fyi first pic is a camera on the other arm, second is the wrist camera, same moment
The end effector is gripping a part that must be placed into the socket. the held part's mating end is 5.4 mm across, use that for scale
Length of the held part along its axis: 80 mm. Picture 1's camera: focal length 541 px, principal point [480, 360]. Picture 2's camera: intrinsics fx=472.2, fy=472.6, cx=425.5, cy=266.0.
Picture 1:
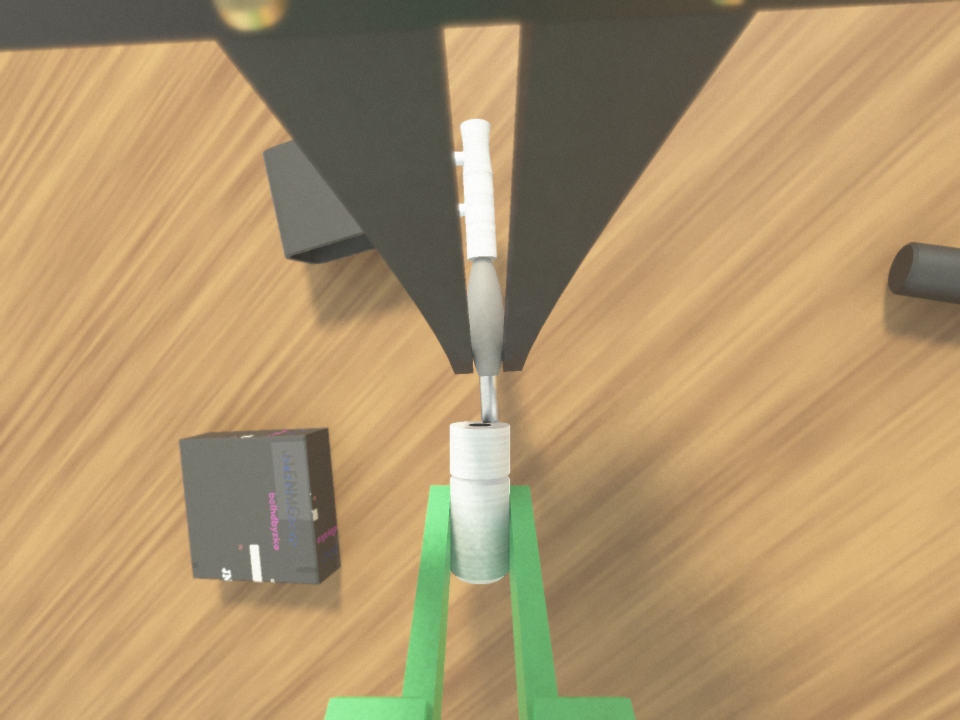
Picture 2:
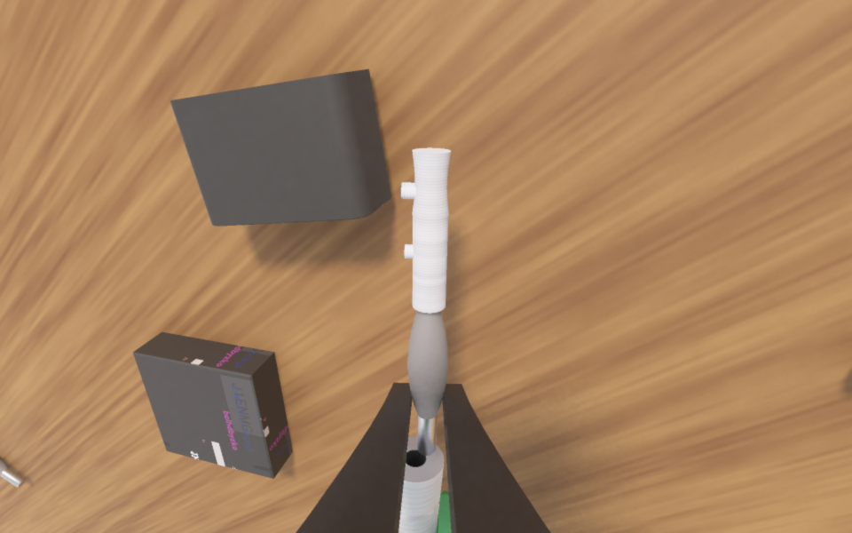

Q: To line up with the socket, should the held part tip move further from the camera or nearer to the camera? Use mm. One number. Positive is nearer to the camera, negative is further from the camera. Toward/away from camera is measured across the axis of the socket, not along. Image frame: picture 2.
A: +3.2
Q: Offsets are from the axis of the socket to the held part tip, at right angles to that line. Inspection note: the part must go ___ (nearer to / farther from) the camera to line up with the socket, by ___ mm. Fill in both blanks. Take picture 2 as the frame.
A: Nearer to, 3.2 mm
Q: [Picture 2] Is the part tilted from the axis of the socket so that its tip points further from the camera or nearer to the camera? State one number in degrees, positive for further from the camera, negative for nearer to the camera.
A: -2.6
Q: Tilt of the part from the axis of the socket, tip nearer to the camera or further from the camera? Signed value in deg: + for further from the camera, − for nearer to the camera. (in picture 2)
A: -2.6
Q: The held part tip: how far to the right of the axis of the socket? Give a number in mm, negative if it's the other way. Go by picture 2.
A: +2.9
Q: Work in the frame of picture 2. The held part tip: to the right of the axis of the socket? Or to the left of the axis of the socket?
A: right
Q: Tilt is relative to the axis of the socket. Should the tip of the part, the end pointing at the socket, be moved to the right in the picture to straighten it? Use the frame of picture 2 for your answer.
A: No
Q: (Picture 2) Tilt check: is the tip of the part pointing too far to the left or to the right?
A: right
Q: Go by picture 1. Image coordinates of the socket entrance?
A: [480, 425]
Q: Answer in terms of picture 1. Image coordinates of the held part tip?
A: [491, 422]
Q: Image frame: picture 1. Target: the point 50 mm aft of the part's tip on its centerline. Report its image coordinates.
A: [481, 236]
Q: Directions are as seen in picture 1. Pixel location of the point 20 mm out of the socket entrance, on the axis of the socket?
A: [480, 348]
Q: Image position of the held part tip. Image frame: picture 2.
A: [426, 449]
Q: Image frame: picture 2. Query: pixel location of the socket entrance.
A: [415, 458]
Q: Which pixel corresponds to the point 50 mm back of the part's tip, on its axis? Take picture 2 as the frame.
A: [429, 281]
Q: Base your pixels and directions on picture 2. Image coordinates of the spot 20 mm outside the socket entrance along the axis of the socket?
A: [419, 399]
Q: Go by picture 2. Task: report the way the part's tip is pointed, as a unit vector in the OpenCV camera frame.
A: [-0.01, 0.93, 0.37]
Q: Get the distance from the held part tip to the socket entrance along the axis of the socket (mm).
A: 0.3 mm
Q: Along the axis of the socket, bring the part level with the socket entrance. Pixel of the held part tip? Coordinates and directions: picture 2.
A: [426, 450]
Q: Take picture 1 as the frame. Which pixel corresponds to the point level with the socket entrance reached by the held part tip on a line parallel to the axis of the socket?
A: [491, 423]
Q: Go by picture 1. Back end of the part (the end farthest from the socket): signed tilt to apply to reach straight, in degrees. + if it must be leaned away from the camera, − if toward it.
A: -2.7°
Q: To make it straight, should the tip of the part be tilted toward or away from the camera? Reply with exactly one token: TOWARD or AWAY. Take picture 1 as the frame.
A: AWAY
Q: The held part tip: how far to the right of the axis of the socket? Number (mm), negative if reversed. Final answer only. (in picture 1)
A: +3.0
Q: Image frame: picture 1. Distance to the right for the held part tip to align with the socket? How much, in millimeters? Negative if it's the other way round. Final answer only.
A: -3.0
